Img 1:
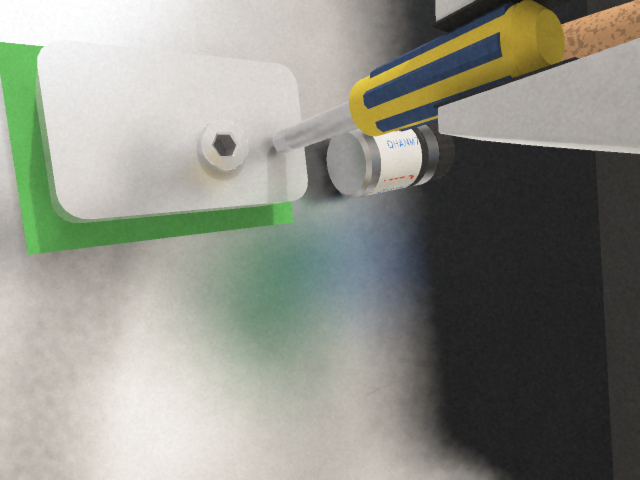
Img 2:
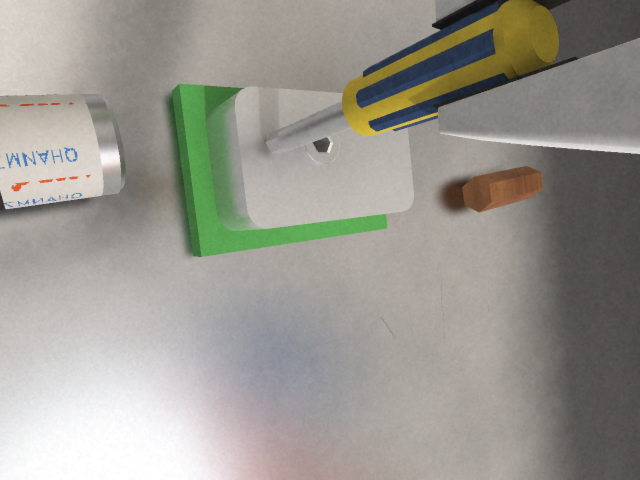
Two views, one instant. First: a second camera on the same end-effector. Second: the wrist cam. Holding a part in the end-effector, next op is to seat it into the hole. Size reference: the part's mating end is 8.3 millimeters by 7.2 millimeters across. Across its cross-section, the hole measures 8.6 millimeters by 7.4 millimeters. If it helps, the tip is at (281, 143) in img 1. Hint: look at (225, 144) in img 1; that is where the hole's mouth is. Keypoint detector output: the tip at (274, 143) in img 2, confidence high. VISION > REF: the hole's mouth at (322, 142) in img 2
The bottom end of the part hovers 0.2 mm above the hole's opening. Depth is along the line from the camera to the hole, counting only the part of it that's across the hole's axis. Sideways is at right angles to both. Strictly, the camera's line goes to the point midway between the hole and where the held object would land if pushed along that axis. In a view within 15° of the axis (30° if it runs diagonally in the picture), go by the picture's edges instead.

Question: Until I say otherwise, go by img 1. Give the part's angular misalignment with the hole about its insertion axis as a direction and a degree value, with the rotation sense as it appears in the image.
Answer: clockwise 6 deg
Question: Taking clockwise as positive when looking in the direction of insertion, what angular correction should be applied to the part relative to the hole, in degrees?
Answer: -6°
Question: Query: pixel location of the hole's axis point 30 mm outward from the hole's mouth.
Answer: (264, 125)
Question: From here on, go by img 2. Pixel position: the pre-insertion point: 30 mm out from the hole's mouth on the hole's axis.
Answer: (371, 125)
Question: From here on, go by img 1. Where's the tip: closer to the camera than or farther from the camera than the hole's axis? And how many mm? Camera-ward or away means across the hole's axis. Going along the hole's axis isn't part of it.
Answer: 20.9 mm farther
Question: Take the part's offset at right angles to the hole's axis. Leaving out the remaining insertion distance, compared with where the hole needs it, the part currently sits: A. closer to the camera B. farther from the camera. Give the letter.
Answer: B
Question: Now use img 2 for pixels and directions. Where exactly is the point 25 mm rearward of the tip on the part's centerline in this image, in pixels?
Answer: (311, 128)
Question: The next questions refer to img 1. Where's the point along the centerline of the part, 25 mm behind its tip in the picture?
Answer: (317, 128)
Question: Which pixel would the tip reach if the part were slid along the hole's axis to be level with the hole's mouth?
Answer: (280, 143)
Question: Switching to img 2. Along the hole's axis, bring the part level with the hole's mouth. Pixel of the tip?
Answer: (274, 143)
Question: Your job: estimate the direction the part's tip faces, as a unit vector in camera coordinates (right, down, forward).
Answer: [-0.56, 0.01, 0.83]
